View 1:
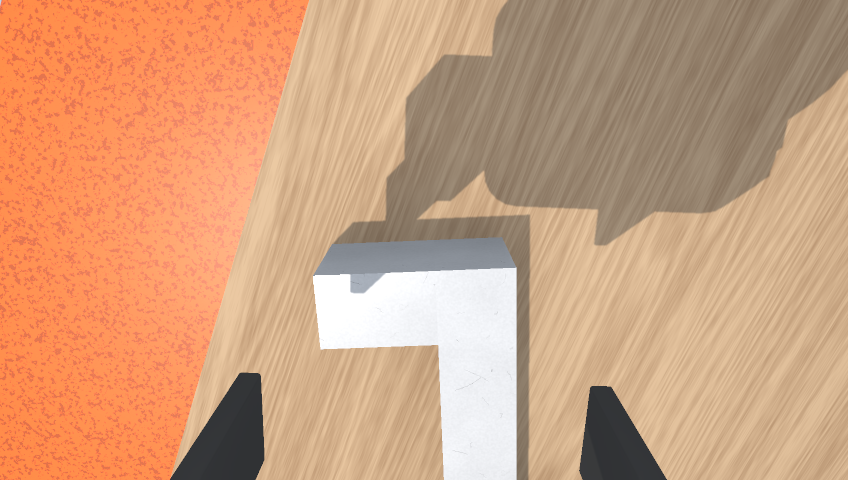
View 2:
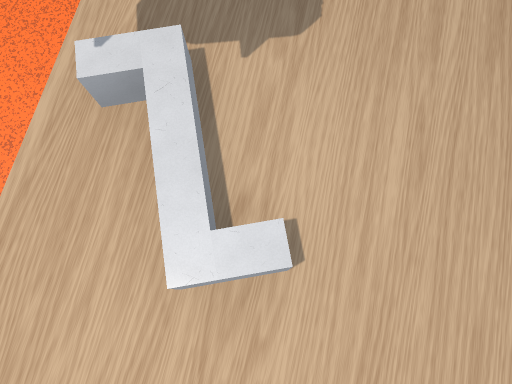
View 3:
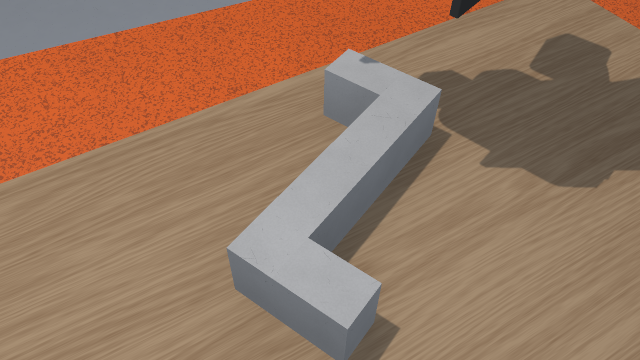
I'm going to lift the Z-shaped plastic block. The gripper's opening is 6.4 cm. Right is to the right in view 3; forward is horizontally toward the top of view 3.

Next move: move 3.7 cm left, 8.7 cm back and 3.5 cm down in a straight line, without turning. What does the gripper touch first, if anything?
Nothing
